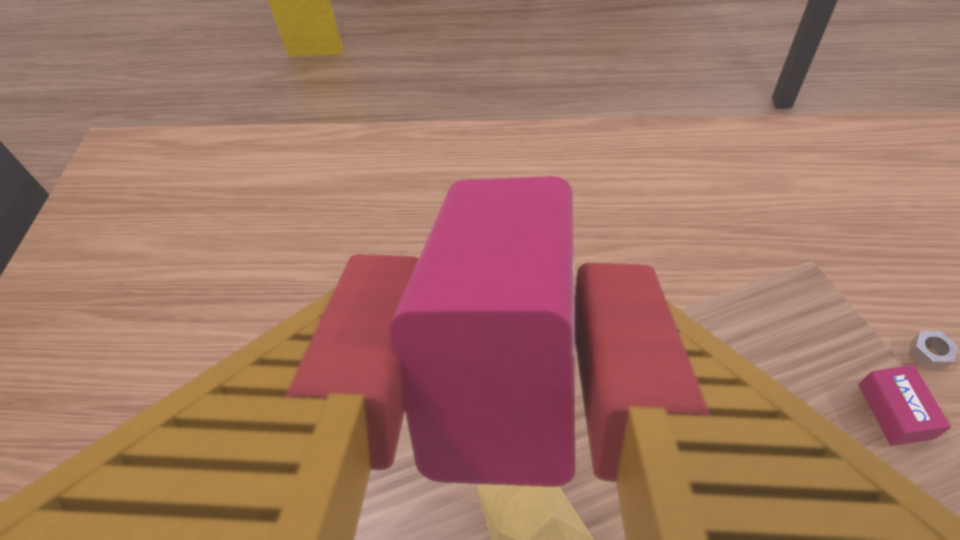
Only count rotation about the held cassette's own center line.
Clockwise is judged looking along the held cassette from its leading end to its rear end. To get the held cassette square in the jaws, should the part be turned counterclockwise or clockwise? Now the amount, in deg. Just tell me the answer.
counterclockwise, 6°
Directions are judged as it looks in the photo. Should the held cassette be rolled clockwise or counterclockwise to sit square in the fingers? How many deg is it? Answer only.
clockwise, 6°
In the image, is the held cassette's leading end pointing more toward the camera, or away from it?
away
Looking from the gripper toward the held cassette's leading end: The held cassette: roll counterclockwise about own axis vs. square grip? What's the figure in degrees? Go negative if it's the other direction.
6
